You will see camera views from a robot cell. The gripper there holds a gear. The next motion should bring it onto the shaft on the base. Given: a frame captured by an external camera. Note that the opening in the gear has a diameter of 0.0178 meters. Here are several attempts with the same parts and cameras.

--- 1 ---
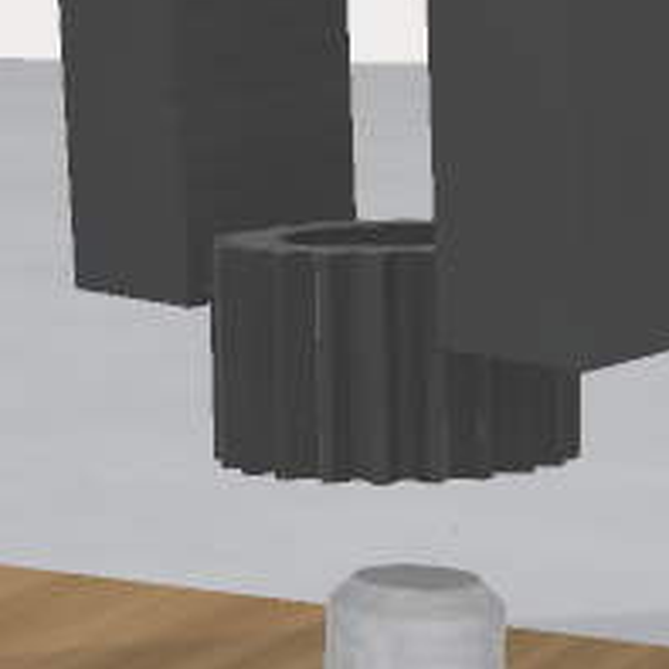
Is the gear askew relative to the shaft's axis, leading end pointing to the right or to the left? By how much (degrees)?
3 degrees right
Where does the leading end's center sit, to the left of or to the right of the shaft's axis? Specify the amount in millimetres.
2.0 mm left
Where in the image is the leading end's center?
[396, 454]
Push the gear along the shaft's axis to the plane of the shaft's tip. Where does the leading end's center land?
[391, 571]
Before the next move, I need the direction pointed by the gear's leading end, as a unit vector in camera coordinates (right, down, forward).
[0.04, 0.99, 0.15]

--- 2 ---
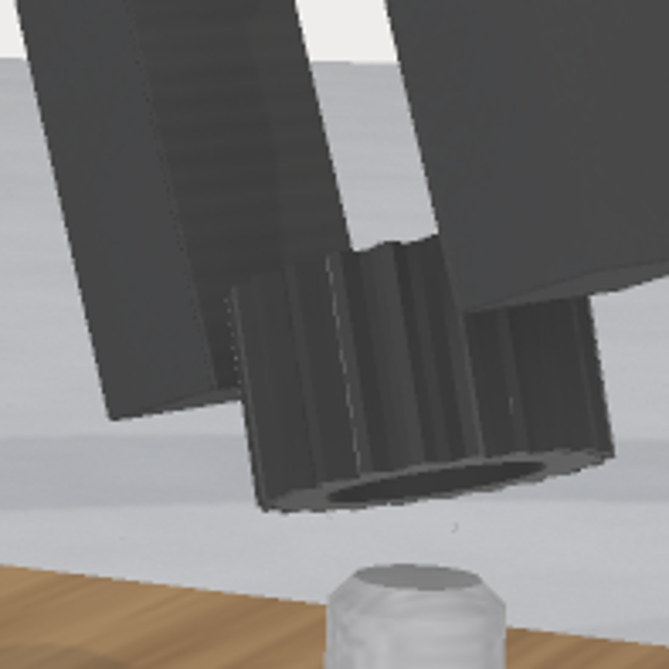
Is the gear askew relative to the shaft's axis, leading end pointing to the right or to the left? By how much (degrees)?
11 degrees right
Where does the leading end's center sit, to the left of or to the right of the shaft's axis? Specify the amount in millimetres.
1.1 mm right
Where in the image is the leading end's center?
[435, 482]
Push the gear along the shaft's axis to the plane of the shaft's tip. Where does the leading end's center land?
[431, 564]
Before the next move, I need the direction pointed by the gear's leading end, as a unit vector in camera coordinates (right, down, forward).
[0.13, 0.98, -0.14]

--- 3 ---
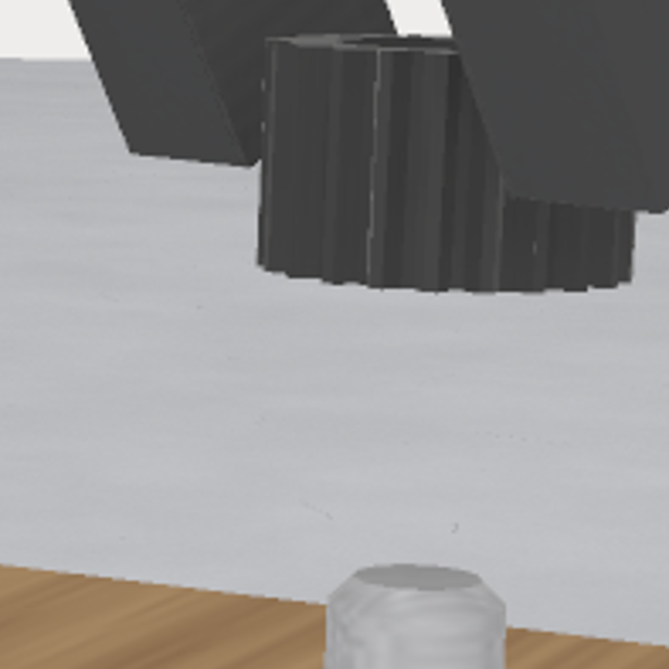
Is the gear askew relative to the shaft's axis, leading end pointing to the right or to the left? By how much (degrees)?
0 degrees
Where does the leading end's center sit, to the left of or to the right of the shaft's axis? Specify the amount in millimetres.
1.0 mm right
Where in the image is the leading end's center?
[443, 270]
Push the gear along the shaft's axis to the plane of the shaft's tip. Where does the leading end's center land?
[430, 582]
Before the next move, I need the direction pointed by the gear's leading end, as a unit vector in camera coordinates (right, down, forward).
[-0.02, 0.99, 0.17]

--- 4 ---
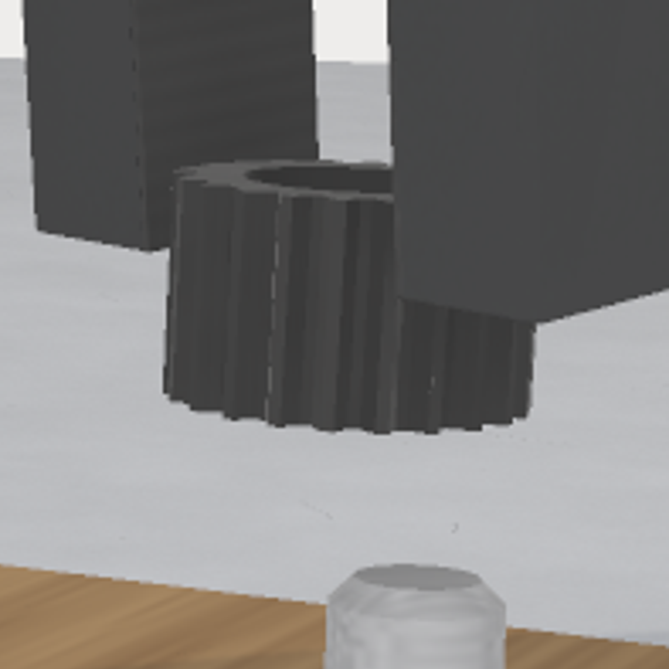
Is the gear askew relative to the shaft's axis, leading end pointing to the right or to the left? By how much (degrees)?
1 degree left
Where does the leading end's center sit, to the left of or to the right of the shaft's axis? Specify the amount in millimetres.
6.1 mm left
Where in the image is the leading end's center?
[345, 400]
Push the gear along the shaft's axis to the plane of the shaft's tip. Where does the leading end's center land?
[338, 573]
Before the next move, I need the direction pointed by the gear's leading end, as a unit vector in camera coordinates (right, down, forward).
[-0.03, 0.98, 0.19]

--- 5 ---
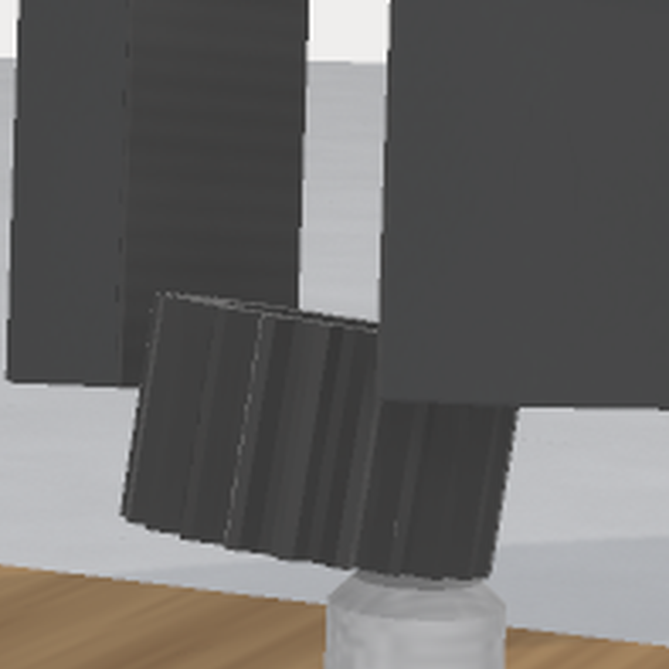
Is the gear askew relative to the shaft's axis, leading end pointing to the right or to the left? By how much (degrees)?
7 degrees left
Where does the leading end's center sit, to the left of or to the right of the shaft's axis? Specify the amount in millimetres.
8.7 mm left
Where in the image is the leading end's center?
[304, 544]
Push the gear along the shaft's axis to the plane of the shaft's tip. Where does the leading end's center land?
[302, 593]
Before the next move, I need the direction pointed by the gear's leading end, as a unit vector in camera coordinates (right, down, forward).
[-0.15, 0.99, 0.09]

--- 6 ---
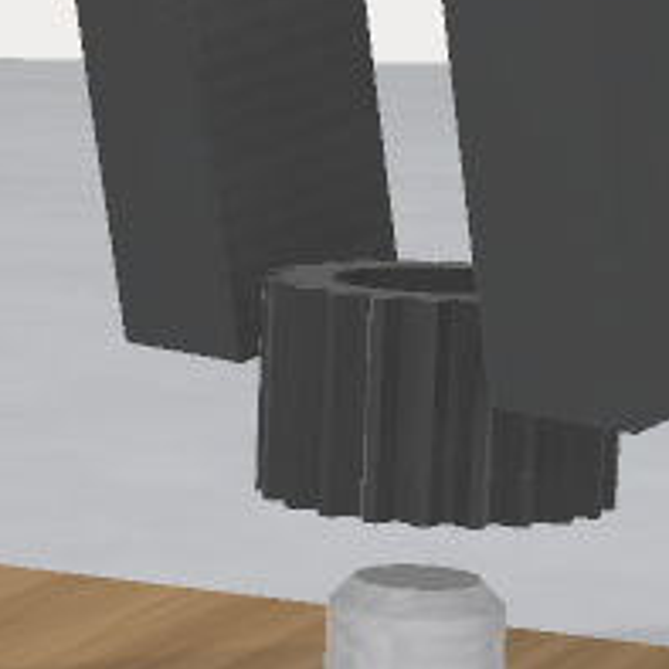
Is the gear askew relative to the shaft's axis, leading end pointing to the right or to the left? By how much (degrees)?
0 degrees
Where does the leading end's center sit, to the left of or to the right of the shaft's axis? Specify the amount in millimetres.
1.1 mm right
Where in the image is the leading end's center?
[434, 495]
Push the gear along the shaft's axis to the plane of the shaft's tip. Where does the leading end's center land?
[431, 562]
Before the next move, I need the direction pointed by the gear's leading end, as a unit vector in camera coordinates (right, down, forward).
[-0.02, 0.99, 0.17]

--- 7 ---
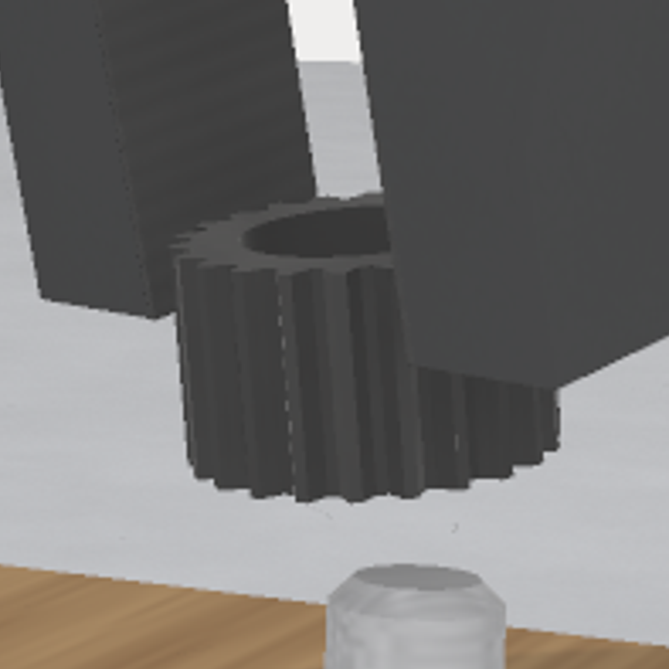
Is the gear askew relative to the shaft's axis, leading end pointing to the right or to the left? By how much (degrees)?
6 degrees right
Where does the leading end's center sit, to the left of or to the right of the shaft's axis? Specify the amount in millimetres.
3.8 mm left
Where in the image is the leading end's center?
[373, 449]
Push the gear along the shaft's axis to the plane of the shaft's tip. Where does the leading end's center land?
[367, 584]
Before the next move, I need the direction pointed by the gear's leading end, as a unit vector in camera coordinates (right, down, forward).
[0.11, 0.96, 0.25]

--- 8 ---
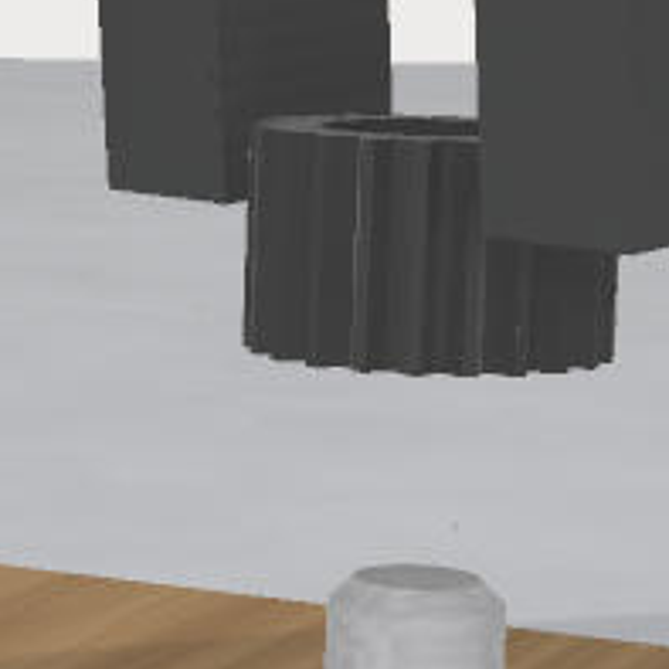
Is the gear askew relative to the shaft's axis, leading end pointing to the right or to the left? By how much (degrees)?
0 degrees
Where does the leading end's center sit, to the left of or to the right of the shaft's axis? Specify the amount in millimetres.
0.0 mm
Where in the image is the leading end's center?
[426, 350]
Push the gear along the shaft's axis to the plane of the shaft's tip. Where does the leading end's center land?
[417, 577]
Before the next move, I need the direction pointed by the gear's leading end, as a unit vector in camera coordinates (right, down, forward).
[-0.01, 0.99, 0.16]
